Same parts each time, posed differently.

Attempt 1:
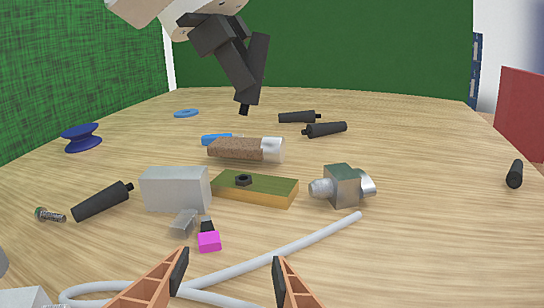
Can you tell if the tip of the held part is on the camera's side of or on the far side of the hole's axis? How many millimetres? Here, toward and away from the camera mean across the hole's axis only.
camera's side, 1.1 mm
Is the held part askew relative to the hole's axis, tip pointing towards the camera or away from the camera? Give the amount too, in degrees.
towards, 3.3 degrees
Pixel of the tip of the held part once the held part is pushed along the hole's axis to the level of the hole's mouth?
[247, 178]

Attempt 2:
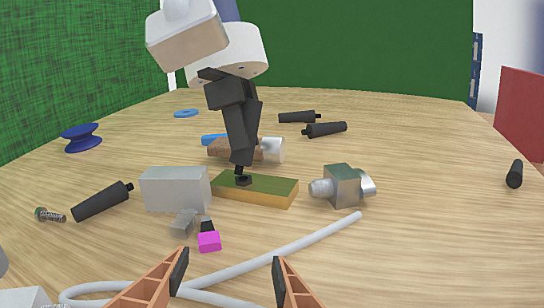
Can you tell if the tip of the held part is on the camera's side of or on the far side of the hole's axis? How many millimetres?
far side, 1.6 mm
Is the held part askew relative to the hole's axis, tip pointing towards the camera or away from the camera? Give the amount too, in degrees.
towards, 9.9 degrees
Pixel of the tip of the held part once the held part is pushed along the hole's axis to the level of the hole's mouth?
[238, 177]
